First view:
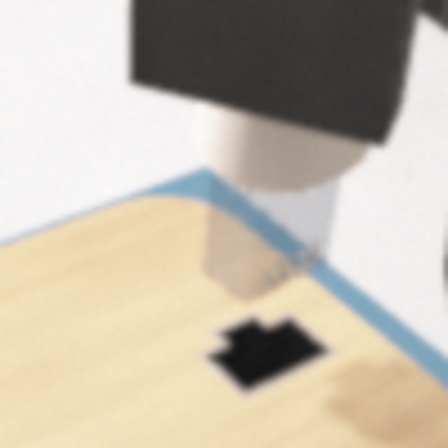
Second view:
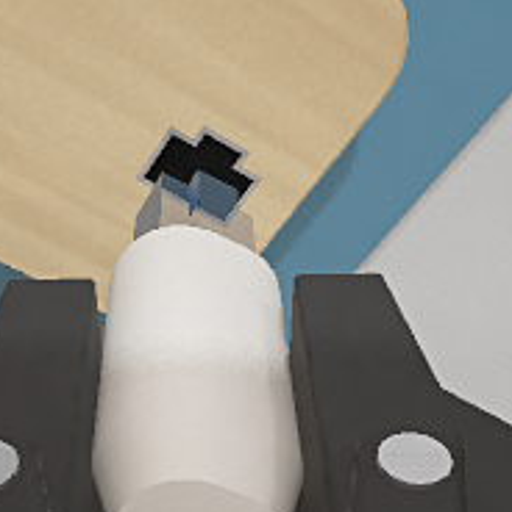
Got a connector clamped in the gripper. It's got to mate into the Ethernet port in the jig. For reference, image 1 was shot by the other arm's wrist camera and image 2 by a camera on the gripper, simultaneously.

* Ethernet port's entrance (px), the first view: (268, 354)
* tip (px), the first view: (264, 269)
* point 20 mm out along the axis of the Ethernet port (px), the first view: (290, 204)
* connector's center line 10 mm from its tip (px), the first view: (275, 190)
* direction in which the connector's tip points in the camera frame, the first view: [-0.07, 0.84, 0.54]
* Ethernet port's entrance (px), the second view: (198, 178)
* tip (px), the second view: (193, 216)
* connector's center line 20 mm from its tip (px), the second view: (195, 319)
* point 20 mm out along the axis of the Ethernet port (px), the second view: (201, 267)
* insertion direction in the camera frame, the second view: [0.00, -0.62, 0.79]
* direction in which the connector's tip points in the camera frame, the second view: [0.00, -0.62, 0.79]
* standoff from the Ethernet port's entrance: 11.7 mm
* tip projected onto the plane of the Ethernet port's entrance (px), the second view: (192, 167)
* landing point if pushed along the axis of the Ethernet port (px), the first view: (253, 354)
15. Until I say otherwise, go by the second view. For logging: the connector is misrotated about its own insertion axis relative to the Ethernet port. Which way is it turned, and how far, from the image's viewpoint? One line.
counterclockwise 3 degrees
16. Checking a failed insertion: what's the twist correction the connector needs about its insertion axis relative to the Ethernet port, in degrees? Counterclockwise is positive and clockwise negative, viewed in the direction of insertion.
-3°
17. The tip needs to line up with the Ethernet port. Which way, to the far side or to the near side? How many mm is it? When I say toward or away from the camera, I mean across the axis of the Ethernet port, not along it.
1.5 mm to the far side
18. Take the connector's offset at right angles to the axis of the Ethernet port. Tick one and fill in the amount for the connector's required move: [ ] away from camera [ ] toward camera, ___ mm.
Away from camera, 1.5 mm
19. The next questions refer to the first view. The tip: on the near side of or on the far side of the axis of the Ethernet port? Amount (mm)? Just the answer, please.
0.4 mm to the near side
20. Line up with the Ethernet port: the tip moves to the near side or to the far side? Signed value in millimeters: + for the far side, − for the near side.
0.4
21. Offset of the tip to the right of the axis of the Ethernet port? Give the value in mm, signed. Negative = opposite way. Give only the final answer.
-1.7
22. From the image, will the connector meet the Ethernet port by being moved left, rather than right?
No
